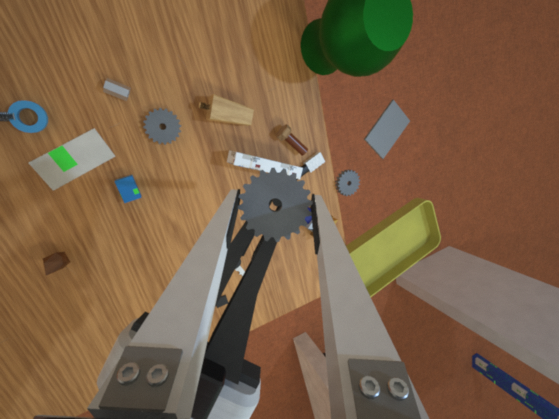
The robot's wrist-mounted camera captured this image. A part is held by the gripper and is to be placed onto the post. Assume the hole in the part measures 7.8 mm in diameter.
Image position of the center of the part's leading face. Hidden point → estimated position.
(275, 204)

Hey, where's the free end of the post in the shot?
(277, 201)

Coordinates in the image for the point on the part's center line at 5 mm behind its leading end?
(275, 204)

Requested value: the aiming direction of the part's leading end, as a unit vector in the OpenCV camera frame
[-0.01, -0.09, 1.00]

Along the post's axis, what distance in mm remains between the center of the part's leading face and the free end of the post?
Unclear when looking along the axis: roughly 4 to 24 mm. A look from the side would settle it.

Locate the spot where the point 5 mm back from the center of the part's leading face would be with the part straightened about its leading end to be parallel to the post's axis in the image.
(275, 204)

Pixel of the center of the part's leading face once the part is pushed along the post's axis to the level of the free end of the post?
(275, 202)

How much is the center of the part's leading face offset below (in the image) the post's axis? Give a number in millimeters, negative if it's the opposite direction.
0.8

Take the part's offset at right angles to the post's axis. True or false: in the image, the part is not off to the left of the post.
False

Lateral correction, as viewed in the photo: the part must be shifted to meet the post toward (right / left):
Right

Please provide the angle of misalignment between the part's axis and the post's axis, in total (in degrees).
0
